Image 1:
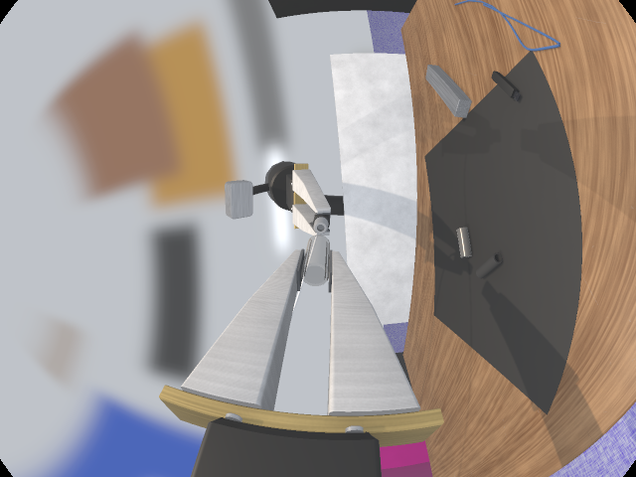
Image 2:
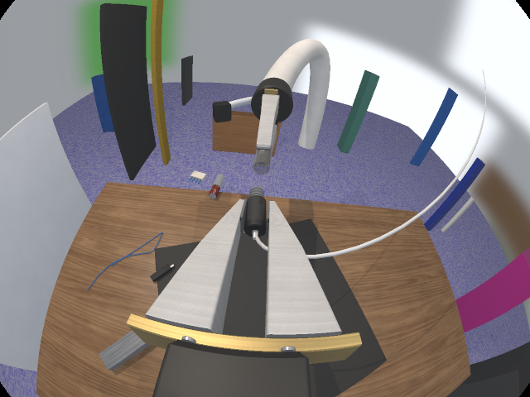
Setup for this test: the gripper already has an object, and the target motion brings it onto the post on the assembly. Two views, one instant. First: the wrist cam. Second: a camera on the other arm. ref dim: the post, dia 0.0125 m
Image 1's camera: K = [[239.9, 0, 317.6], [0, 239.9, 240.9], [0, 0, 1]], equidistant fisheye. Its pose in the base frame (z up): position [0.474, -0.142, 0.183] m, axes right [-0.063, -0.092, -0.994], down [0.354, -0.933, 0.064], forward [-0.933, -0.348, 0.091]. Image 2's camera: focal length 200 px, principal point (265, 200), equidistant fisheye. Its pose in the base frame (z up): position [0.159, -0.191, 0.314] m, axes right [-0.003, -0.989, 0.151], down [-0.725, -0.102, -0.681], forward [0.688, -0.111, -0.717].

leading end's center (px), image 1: (318, 244)
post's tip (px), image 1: (320, 228)
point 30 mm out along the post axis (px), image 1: (318, 240)
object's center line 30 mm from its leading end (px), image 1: (316, 266)
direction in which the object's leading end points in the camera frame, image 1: [0.06, -0.43, 0.90]
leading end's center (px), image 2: (261, 168)
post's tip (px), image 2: (256, 190)
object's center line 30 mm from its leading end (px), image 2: (263, 152)
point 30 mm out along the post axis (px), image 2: (257, 168)
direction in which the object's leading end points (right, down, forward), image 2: [-0.08, 0.72, -0.69]
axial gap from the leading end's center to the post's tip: 30.6 mm
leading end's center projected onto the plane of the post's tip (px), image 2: (260, 190)
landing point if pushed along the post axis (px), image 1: (320, 231)

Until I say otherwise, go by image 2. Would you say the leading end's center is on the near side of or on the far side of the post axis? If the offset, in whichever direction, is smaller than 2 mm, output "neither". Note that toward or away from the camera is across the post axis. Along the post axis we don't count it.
neither

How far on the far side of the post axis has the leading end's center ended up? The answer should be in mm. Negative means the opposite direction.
0.1

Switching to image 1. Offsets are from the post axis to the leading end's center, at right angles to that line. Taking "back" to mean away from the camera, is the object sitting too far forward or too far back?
too far back
